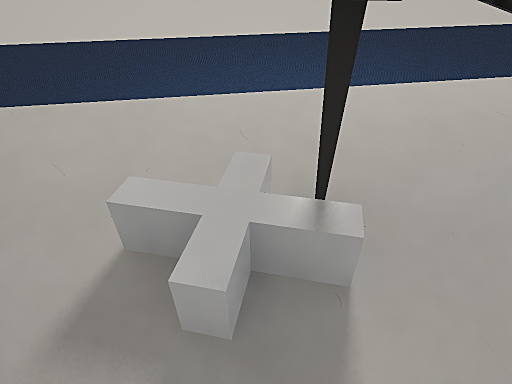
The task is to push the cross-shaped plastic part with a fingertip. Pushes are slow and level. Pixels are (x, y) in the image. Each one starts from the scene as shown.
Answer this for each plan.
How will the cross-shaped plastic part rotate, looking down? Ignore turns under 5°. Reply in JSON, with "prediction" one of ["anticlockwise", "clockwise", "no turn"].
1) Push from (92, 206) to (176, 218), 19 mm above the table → {"prediction": "no turn"}
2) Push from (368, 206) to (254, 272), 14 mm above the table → {"prediction": "clockwise"}
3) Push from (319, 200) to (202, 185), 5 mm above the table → {"prediction": "anticlockwise"}
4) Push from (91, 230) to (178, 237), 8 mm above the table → {"prediction": "no turn"}
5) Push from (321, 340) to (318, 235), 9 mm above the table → {"prediction": "anticlockwise"}
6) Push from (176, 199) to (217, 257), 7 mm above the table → {"prediction": "anticlockwise"}
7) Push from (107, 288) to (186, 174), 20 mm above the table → {"prediction": "clockwise"}
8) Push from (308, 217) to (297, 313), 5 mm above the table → {"prediction": "clockwise"}
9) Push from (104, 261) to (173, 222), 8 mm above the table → {"prediction": "clockwise"}
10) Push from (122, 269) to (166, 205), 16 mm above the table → {"prediction": "clockwise"}
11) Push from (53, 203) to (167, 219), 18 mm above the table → {"prediction": "no turn"}
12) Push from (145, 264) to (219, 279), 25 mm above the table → {"prediction": "anticlockwise"}
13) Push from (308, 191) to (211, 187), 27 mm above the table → {"prediction": "anticlockwise"}
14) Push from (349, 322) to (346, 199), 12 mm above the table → {"prediction": "anticlockwise"}
